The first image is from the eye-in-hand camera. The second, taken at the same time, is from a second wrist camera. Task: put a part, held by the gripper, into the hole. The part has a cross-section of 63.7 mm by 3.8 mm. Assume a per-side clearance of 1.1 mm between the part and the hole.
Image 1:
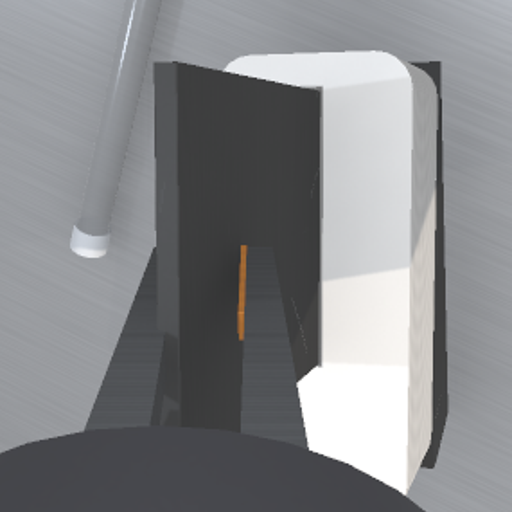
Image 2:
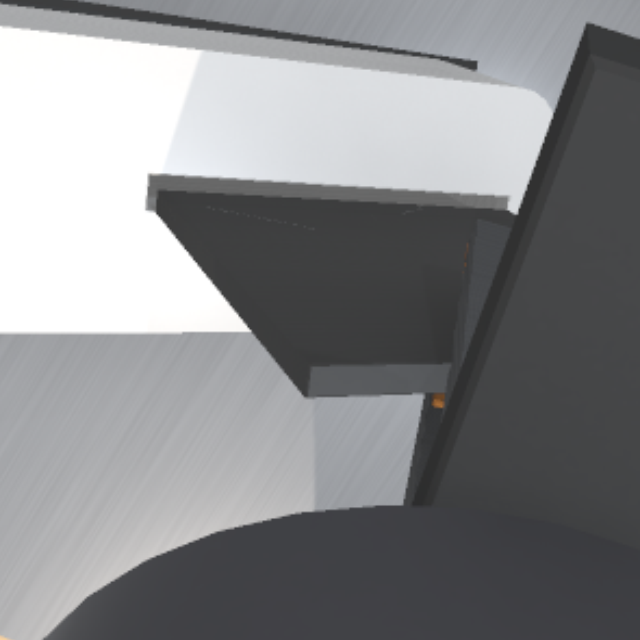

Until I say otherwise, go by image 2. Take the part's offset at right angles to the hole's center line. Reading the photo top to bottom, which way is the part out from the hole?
Toward the bottom
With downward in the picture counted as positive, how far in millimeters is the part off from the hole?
+1.0 mm
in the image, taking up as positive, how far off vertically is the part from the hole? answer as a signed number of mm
-1.0 mm
